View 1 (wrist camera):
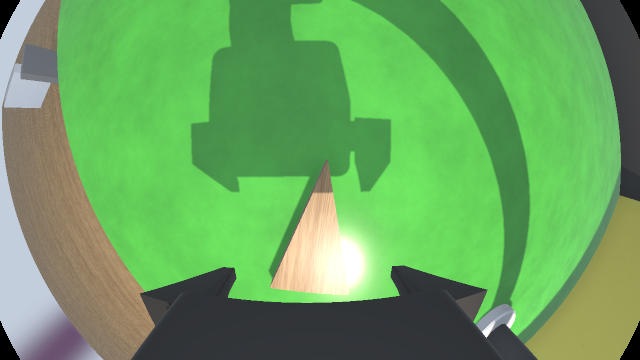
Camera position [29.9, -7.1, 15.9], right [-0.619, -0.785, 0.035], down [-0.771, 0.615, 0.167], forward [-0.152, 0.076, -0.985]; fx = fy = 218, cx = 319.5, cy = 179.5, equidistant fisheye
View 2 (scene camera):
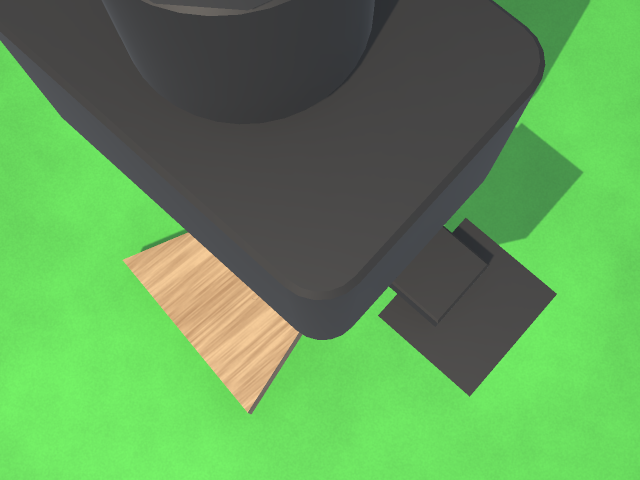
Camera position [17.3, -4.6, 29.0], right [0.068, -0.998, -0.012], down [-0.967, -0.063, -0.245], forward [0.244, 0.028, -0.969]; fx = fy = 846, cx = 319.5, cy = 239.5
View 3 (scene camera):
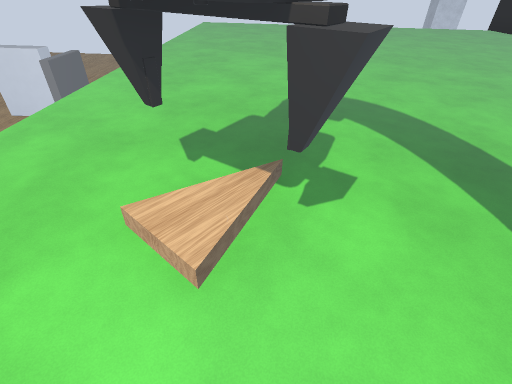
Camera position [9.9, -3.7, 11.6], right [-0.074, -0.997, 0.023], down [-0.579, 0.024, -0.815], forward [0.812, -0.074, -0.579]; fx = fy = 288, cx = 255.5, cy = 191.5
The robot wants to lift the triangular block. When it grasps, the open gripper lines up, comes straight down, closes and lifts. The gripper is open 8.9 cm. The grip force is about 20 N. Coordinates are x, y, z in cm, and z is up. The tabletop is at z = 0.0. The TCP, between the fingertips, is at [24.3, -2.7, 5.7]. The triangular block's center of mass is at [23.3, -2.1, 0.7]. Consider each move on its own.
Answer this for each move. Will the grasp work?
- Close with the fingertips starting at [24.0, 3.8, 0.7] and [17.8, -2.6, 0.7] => Yes.
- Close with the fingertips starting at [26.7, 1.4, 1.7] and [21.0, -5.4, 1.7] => No.
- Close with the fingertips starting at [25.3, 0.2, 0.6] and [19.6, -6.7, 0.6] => Yes.
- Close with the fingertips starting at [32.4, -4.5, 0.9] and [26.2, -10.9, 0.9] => No.
